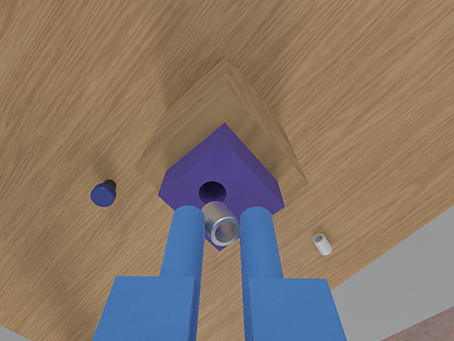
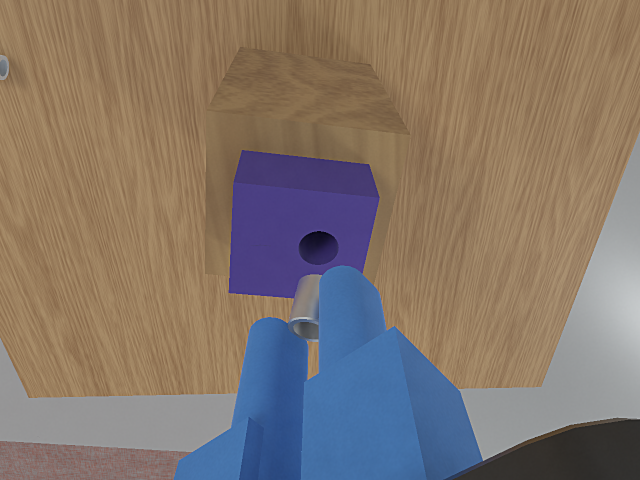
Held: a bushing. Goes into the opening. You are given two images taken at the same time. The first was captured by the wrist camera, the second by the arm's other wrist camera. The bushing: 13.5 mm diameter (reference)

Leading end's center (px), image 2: (319, 287)
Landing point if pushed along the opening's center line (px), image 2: (317, 251)
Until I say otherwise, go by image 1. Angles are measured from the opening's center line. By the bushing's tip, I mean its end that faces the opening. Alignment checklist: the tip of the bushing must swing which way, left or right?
right
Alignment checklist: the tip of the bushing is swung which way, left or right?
left
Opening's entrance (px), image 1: (212, 193)
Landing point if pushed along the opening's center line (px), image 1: (214, 192)
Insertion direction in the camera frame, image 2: [-0.03, -0.54, 0.84]
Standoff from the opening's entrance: 20 mm
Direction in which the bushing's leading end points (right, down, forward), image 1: [-0.36, -0.36, 0.86]
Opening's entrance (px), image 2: (318, 248)
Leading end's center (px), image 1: (213, 214)
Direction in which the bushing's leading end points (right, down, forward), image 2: [0.19, -0.76, 0.63]
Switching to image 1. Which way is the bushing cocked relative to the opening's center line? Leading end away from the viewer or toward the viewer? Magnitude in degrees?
Away, 6°
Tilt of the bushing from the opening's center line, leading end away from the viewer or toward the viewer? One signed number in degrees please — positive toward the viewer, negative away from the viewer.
-6
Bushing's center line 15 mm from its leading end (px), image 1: (225, 231)
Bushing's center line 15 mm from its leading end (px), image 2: (309, 329)
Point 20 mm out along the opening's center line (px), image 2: (320, 284)
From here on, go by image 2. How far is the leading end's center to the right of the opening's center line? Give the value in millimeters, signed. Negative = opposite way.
0
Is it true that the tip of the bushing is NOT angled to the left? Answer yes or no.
yes
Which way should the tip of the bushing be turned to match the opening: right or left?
Left
